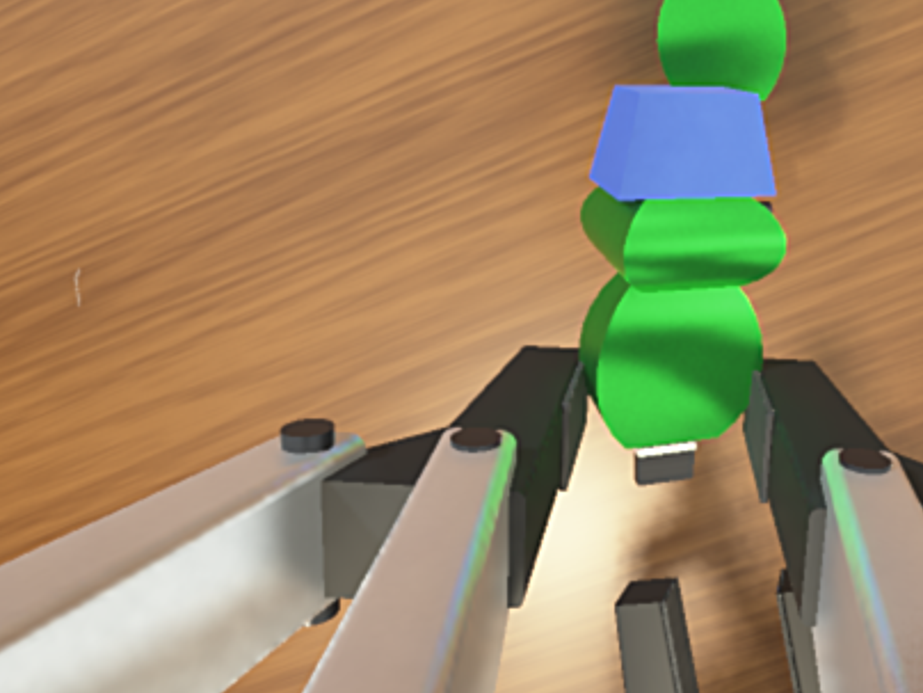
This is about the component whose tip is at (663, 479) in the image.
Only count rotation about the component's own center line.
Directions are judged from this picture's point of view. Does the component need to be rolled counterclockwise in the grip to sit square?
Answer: no
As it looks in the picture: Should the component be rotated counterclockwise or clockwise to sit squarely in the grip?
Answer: clockwise
